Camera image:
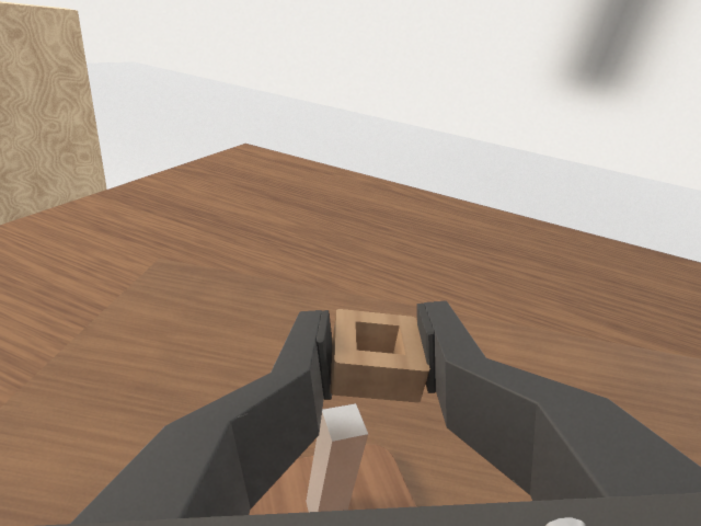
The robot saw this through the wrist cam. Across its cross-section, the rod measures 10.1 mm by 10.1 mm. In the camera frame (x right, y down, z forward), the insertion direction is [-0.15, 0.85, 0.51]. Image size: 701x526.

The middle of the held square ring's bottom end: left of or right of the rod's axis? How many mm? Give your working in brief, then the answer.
Leading end at [373, 368], rod at [344, 421]
Gap along the axis ≈ 18.2 mm
Pushed straight on, it lands at [361, 415]
Its miss has a component of 15.0 px right
Scale that way ≈ 3.67 px/mm
Offset = 15.0 / 3.67 = 4.1 mm
=> right, 4.1 mm
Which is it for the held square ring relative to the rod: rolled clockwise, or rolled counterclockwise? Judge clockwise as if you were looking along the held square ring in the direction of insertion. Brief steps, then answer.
Across its leading end, its midline runs from [331, 364] to [414, 372]
Matched to the rod, that would run from [333, 374] to [410, 363]
So it's rolled about 19° clockwise
=> clockwise
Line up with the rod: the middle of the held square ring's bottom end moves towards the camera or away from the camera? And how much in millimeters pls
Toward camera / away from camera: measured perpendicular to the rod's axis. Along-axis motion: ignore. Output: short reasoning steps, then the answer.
Leading end at [373, 368], rod at [344, 421]
Gap along the axis ≈ 18.2 mm
Pushed straight on, it lands at [361, 415]
Its miss has a component of 9.9 px away from the camera
Scale that way ≈ 2.99 px/mm
Offset = 9.9 / 2.99 = 3.3 mm
=> towards, 3.3 mm
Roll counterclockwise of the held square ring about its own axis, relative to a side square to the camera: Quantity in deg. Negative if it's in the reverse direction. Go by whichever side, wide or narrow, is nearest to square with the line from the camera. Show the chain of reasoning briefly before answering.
Across its leading end, its midline runs from [331, 364] to [414, 372]
Square to the camera, that would run from [332, 359] to [414, 377]
So it's rolled about 11° counterclockwise
=> 11
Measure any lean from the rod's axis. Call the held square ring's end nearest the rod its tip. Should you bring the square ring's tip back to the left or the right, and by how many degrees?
The left, 2°
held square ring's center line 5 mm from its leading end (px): [376, 352]
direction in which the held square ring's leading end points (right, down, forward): [-0.13, 0.88, 0.46]
